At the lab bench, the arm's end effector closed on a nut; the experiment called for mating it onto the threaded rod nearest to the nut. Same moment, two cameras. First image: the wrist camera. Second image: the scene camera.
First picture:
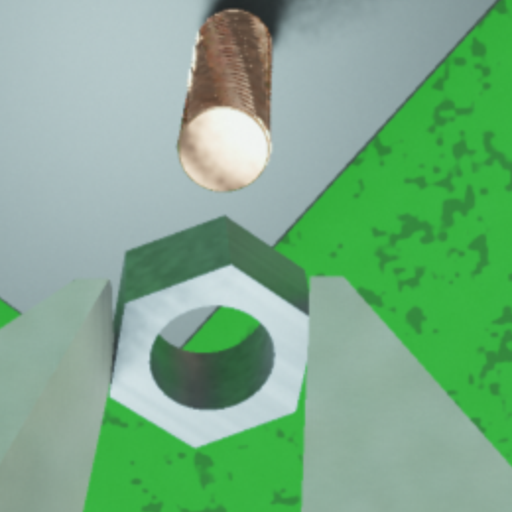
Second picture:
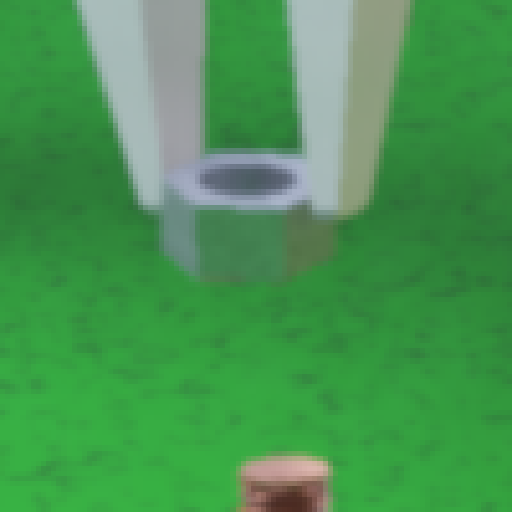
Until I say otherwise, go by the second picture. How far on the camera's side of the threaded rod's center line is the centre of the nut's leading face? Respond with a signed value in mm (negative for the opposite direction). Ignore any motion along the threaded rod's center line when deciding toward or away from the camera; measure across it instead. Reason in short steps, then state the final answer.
The second picture: leading end at [248, 255], threaded rod at [283, 468]
The first picture: leading end at [207, 302], threaded rod at [223, 150]
Let g be the gap along the axis, d the offset away from the second picture's camera, and s the offset to the right in the second picture
s ≈ -2.9 mm
In the second picture it looks 22.6 mm out along the axis: 0.97 g + 0.24 d = 22.6
In the first picture it looks 13.7 mm out along the axis: 0.35 g - 0.79 d - 0.5 s = 13.7
Solving: g = 24.5 mm, d = -4.7 mm
So: 4.7
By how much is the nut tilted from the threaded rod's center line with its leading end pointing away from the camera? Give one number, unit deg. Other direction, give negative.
9
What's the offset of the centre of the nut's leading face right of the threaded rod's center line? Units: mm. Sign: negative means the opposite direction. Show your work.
Leading end at [248, 255], threaded rod at [283, 468]
Gap along the axis ≈ 24.4 mm
Pushed straight on, it lands at [256, 479]
Its miss has a component of 27.4 px left
Scale that way ≈ 9.31 px/mm
Offset = 27.4 / 9.31 = 2.9 mm
So: -2.9
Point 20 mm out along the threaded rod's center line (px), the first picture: [215, 227]
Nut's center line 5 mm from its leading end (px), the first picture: [210, 335]
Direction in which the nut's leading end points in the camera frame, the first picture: [-0.13, -0.39, 0.91]
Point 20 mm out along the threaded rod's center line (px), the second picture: [277, 286]
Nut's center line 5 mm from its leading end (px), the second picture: [248, 211]
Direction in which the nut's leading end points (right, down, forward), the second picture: [-0.01, 0.90, 0.43]
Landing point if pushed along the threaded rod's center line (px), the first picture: [218, 198]
